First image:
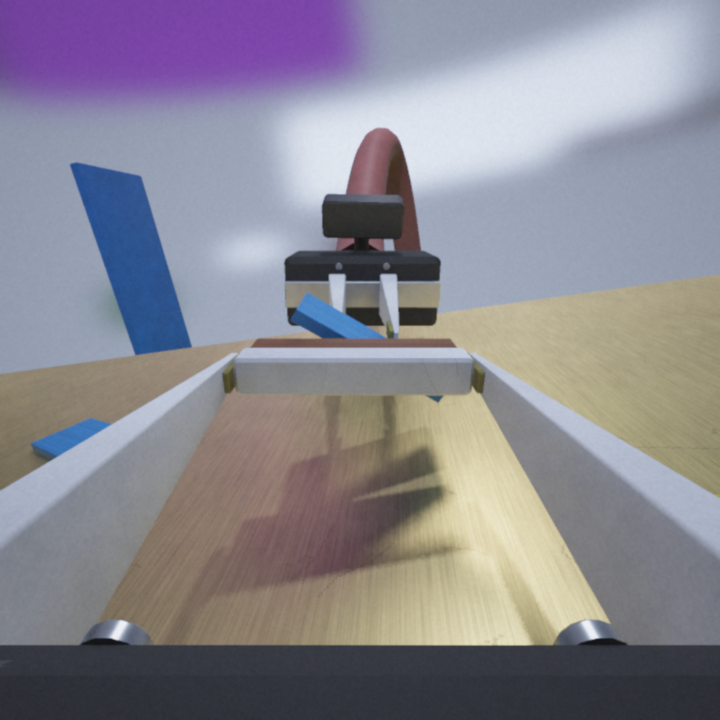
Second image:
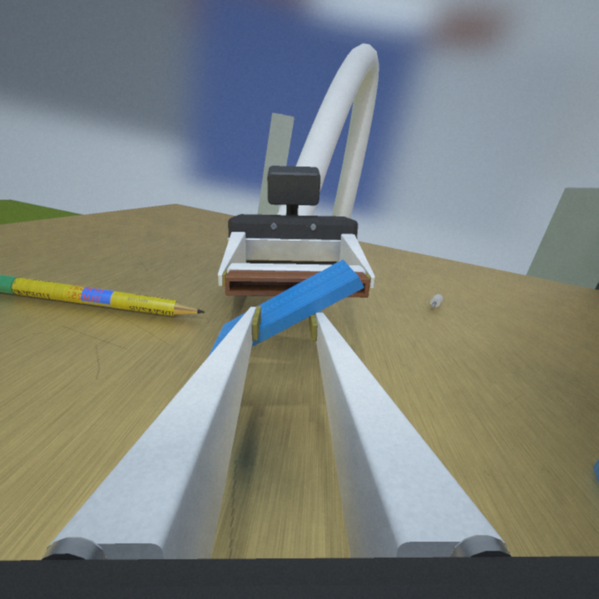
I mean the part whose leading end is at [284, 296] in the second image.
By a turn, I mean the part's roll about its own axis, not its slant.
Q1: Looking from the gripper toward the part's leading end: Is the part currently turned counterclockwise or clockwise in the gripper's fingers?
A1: counterclockwise
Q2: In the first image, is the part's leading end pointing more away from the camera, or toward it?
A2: toward
